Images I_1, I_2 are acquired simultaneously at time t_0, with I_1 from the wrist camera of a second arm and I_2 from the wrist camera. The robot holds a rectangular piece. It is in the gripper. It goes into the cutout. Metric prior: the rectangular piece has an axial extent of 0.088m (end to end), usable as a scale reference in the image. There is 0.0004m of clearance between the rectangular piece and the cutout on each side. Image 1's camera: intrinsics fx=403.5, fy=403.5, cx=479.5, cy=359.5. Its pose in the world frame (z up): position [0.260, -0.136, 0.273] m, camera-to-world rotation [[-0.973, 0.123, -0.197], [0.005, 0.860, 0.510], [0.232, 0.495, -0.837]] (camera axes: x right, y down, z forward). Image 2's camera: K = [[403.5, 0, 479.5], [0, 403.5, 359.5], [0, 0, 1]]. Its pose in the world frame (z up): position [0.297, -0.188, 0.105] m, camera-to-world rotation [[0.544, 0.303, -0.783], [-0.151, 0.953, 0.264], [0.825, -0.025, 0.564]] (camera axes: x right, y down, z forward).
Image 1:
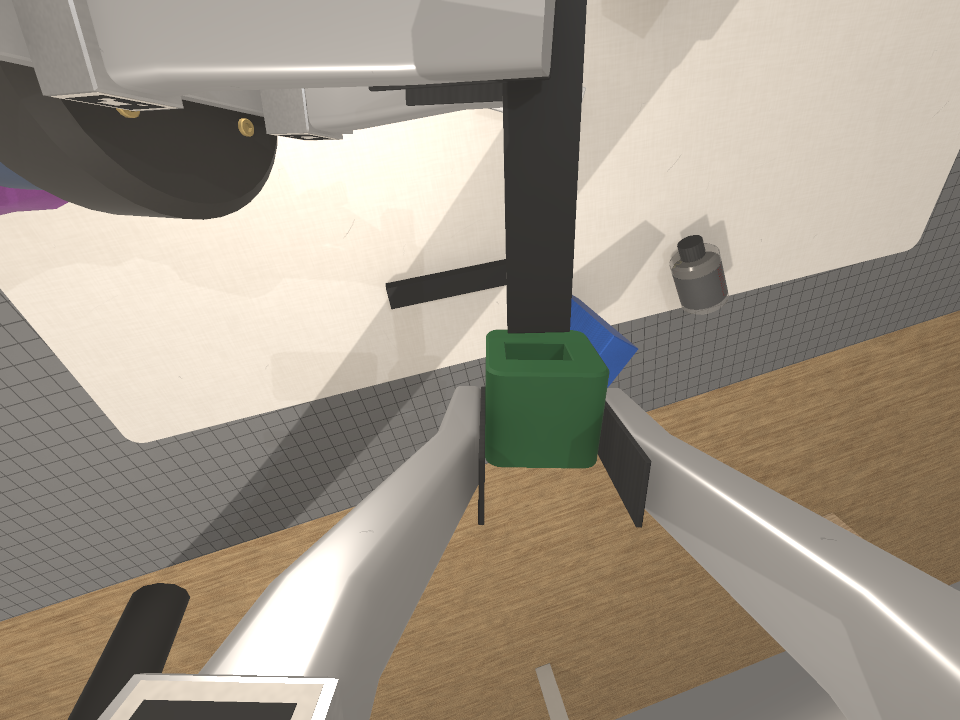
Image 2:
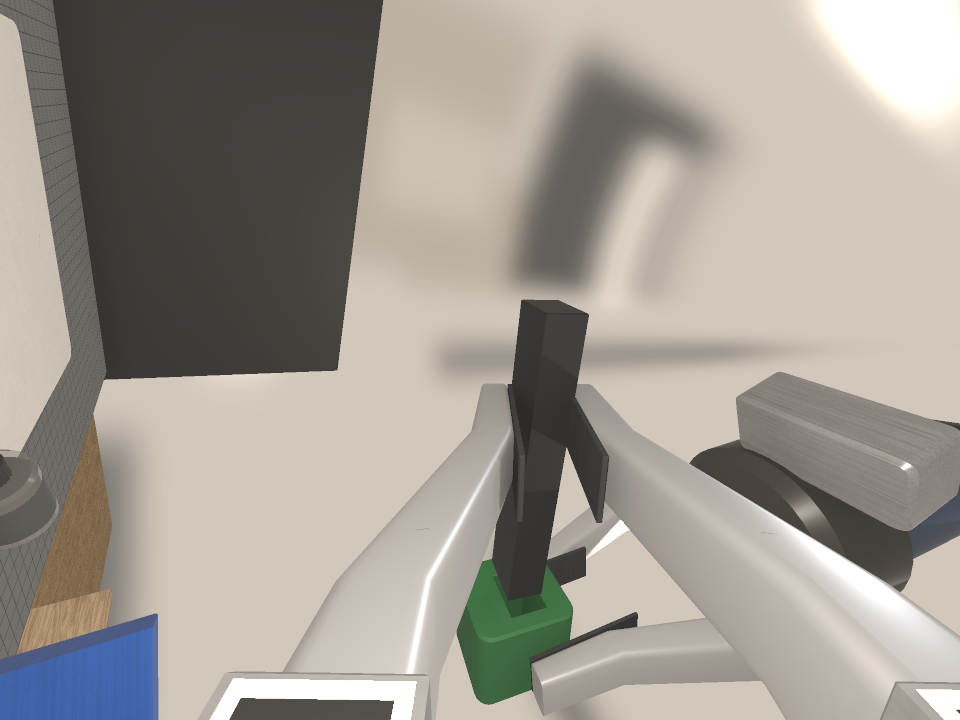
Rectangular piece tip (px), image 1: [536, 325]
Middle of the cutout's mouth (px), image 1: [537, 350]
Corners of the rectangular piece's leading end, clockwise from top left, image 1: [507, 319], [563, 317], [569, 332], [507, 334]
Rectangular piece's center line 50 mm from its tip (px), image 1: [539, 95]
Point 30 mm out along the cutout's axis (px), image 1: [545, 229]
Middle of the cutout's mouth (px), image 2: [518, 590]
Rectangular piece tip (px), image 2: [515, 577]
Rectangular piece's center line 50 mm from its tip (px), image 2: [534, 440]
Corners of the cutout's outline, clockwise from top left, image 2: [493, 575], [525, 567], [546, 606], [512, 617]
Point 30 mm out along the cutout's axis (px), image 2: [524, 513]
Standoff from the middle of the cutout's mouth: 6 mm
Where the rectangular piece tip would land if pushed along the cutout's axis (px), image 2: [514, 592]
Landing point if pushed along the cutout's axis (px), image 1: [535, 348]
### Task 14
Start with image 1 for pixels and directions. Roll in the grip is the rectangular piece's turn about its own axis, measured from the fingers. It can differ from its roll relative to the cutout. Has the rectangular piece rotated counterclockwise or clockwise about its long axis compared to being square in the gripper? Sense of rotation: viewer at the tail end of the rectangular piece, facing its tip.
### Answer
Counterclockwise
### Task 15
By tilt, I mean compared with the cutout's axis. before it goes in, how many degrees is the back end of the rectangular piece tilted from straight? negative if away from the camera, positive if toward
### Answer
+3°
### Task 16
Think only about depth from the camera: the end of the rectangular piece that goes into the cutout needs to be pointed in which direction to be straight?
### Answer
Toward the camera
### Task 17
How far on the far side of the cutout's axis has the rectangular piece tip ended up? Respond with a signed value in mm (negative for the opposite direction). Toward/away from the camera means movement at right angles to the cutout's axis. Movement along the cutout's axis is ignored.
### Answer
2
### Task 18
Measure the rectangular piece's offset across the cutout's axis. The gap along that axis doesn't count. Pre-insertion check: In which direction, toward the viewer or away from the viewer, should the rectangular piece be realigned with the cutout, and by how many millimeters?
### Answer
Toward the viewer, 2 mm
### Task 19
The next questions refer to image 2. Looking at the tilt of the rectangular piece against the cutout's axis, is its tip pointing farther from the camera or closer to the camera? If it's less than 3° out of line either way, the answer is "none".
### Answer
none
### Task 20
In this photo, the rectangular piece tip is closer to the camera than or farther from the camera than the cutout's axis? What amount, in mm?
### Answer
Closer, 1 mm
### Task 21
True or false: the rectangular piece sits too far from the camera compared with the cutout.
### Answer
False
